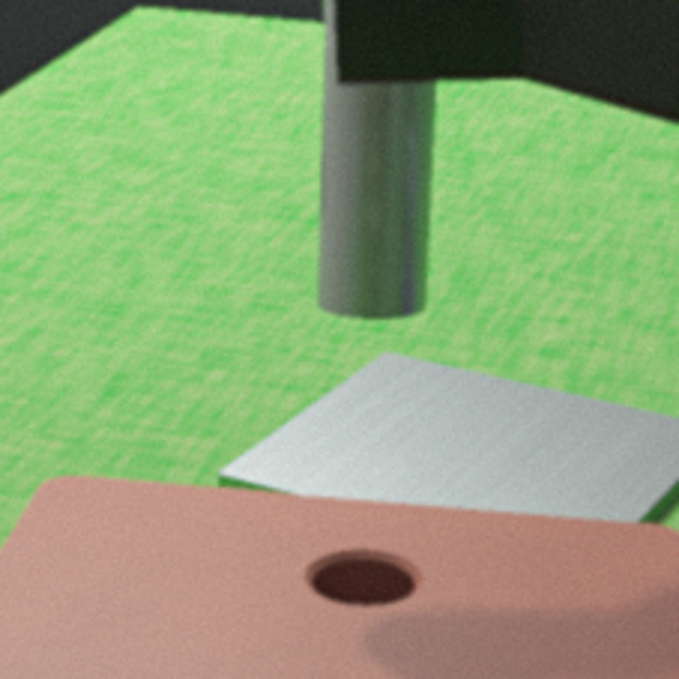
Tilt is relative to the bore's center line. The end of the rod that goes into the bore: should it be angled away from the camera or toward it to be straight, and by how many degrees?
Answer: Away from the camera, 7°
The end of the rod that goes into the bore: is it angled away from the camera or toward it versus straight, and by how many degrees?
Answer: Toward the camera, 7°
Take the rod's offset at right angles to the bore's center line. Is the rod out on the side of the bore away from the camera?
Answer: No
